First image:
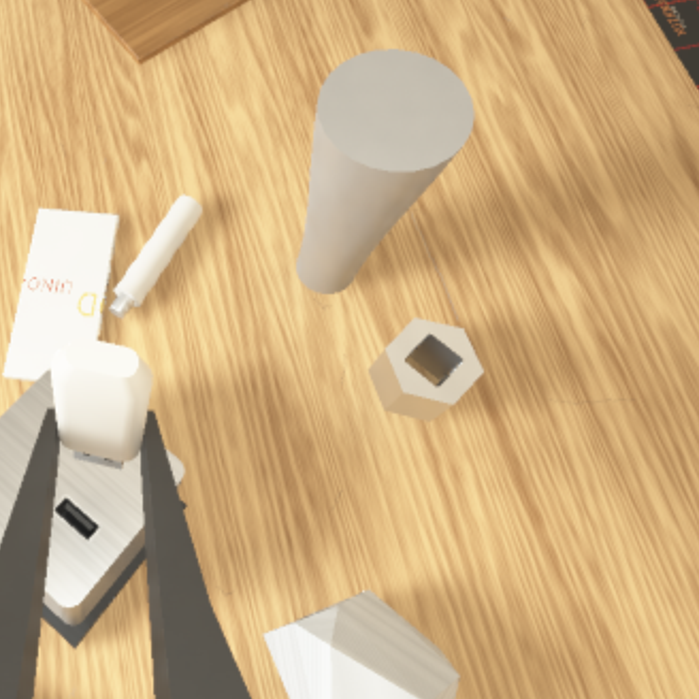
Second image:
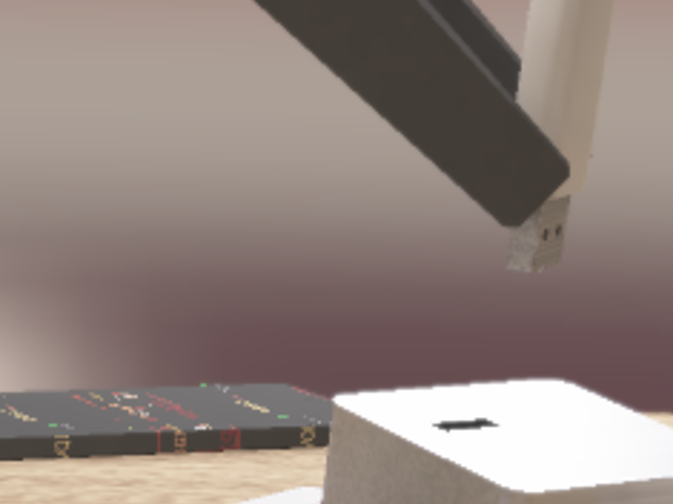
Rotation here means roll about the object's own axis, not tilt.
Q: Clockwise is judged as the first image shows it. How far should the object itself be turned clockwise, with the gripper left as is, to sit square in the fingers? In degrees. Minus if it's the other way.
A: -12
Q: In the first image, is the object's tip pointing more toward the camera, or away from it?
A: away
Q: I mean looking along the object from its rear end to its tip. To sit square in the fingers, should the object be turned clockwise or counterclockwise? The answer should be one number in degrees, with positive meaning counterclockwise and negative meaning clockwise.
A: +12
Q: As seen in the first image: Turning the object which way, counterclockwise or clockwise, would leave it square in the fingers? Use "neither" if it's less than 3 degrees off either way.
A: counterclockwise
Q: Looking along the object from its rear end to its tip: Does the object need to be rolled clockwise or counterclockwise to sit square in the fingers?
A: counterclockwise
